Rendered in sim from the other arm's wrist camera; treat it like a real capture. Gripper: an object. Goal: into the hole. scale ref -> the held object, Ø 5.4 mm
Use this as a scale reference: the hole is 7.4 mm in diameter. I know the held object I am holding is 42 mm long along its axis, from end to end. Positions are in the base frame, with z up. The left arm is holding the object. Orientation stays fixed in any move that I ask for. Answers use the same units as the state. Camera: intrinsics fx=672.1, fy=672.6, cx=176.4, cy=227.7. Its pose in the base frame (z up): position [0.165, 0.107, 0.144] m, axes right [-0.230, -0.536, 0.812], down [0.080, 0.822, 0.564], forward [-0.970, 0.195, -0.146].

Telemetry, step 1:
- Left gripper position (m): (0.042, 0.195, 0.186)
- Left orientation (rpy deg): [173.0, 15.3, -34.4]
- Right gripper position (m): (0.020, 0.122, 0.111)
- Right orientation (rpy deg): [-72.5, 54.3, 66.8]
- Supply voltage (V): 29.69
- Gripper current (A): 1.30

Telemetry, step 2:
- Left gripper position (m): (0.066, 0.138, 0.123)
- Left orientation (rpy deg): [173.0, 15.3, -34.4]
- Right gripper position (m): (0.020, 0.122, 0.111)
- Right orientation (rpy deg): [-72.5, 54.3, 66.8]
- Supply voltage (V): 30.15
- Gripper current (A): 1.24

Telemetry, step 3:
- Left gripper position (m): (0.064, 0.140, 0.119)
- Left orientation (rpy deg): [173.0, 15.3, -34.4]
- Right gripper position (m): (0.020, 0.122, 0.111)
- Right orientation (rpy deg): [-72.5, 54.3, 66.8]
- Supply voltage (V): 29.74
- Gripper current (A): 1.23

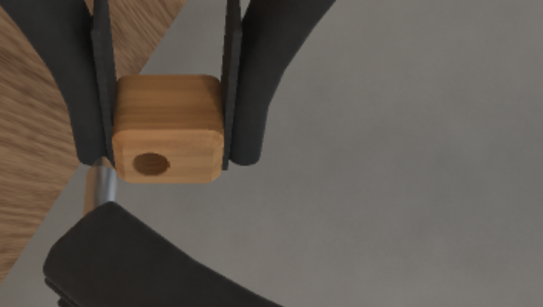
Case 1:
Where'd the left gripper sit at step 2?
(0.066, 0.138, 0.123)
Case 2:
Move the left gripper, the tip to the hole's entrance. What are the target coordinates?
(0.044, 0.139, 0.122)
